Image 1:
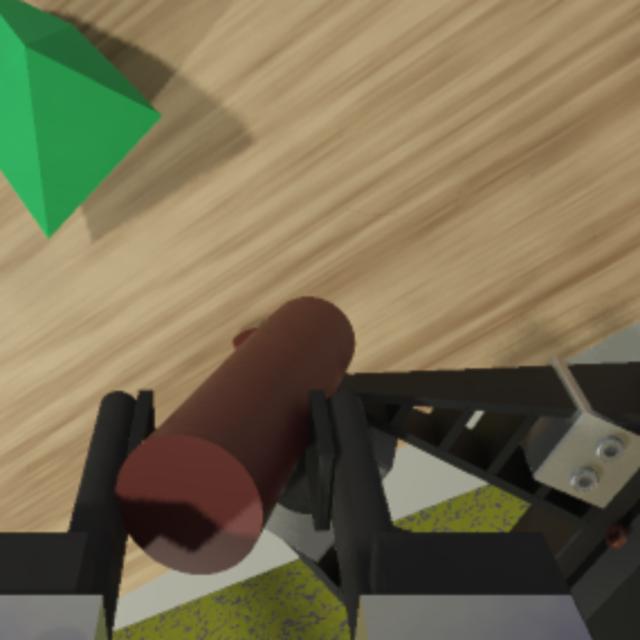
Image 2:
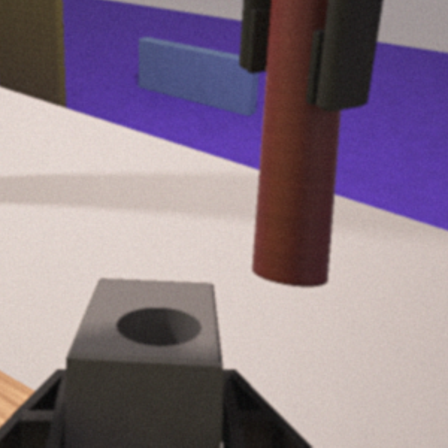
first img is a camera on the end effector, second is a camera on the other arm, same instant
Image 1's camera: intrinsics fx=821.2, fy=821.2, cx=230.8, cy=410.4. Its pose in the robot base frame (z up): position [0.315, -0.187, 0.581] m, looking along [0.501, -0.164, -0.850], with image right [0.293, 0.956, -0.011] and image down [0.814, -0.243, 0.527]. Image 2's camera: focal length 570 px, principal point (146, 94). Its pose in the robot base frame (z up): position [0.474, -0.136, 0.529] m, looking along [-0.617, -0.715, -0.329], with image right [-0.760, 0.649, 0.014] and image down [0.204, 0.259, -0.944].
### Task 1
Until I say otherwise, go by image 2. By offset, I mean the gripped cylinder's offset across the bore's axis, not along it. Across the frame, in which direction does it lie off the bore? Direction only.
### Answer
right

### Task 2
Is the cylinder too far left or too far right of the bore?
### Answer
right

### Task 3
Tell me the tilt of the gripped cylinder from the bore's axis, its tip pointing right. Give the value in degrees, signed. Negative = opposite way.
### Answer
-3

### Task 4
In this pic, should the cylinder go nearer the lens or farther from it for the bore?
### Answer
Nearer

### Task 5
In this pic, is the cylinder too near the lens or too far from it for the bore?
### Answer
Too far

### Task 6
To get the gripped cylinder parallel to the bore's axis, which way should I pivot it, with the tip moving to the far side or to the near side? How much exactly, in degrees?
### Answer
3° to the far side
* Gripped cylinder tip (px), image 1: (309, 342)
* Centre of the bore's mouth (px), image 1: (303, 477)
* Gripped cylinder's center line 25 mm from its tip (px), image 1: (276, 386)
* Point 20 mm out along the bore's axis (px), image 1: (282, 531)
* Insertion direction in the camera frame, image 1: [0.27, -0.41, 0.87]
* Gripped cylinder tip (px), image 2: (289, 274)
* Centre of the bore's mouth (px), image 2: (158, 325)
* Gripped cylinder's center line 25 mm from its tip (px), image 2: (298, 160)
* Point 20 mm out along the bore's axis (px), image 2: (160, 225)
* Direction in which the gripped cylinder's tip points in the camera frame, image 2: [-0.07, 1.00, 0.01]
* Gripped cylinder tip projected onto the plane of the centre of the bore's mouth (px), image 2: (288, 302)
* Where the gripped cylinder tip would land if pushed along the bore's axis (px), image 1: (315, 330)
